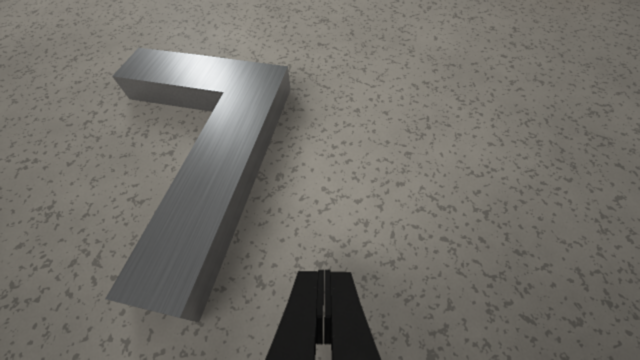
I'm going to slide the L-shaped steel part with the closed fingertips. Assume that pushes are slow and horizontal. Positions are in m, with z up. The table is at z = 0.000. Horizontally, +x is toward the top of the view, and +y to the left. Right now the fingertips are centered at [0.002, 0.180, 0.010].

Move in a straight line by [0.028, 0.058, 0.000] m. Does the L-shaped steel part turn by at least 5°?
Yes.
